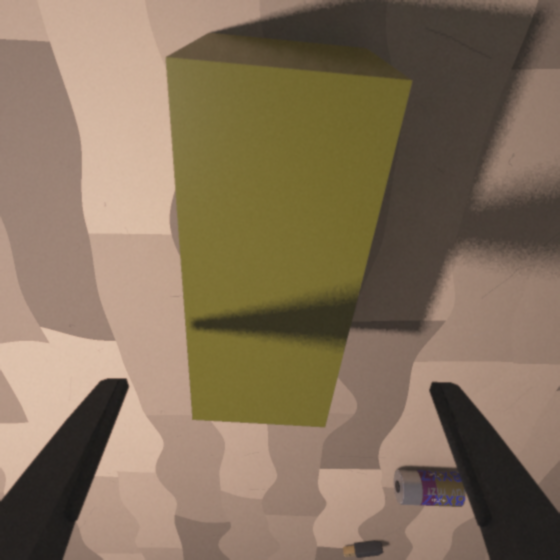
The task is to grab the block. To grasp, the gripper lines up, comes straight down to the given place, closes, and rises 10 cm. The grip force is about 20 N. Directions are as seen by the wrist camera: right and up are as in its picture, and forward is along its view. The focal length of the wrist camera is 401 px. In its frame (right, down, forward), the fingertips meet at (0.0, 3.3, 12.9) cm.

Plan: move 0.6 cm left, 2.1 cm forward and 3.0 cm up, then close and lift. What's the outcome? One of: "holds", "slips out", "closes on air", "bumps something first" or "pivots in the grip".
holds

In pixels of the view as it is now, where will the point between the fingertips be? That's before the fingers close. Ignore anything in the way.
(263, 289)

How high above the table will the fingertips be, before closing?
6.2 cm
